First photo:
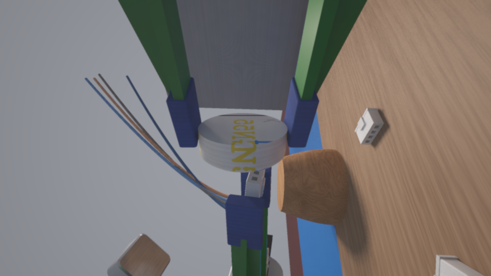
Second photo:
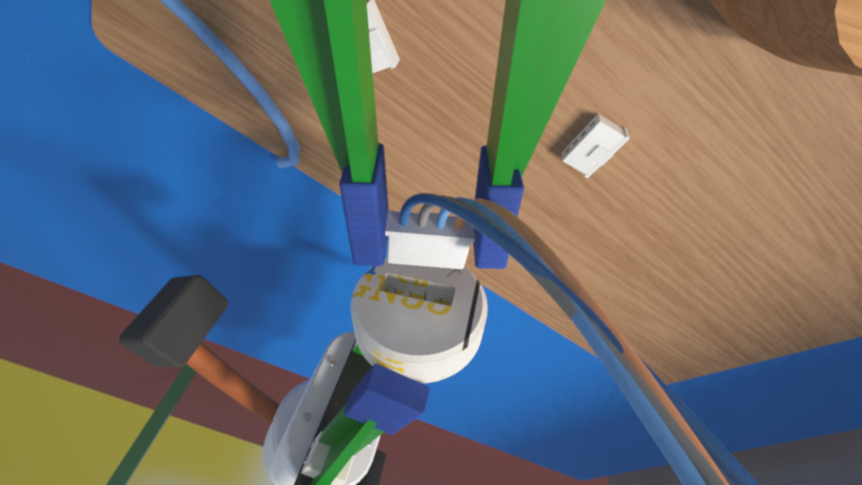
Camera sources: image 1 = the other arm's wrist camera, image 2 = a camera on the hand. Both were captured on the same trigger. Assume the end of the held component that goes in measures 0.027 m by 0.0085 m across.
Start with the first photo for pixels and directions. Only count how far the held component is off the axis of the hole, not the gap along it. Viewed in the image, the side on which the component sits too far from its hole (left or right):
Right
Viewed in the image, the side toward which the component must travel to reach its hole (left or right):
Left
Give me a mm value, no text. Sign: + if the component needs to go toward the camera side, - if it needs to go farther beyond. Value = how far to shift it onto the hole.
2
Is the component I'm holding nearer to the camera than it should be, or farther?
It's farther than it should be.
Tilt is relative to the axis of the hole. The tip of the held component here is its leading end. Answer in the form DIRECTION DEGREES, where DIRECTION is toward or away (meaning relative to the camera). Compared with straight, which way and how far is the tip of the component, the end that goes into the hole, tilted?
toward 5
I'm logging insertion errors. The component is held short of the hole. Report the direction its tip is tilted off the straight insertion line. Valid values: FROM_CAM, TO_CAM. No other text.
TO_CAM
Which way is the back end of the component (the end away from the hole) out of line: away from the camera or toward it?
Away from the camera
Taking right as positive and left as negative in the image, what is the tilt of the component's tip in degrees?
4°
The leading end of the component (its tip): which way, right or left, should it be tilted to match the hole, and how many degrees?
Left, 4°
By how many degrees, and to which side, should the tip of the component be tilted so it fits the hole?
4° to the left
